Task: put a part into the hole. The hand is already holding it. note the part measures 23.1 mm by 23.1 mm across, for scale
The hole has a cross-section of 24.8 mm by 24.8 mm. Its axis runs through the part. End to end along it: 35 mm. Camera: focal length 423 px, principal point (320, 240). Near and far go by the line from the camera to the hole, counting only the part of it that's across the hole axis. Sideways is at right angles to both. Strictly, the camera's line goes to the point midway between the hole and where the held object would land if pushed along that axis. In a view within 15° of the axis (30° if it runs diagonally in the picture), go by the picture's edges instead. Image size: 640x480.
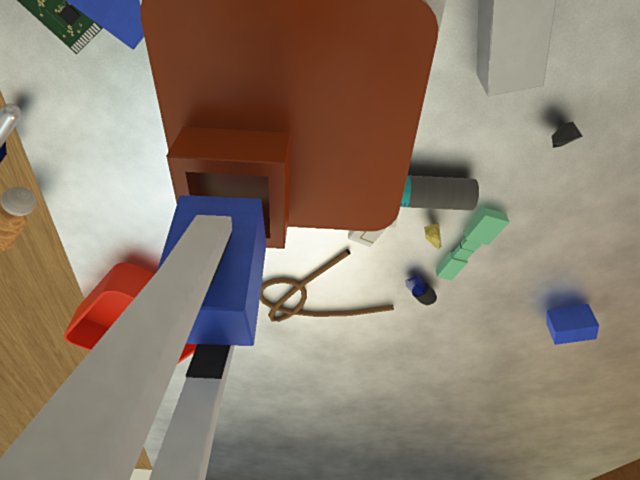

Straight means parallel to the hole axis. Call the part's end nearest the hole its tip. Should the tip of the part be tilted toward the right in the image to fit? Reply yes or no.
yes

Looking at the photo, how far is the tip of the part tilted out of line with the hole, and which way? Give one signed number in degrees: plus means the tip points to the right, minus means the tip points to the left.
-4°

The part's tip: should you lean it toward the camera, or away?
away
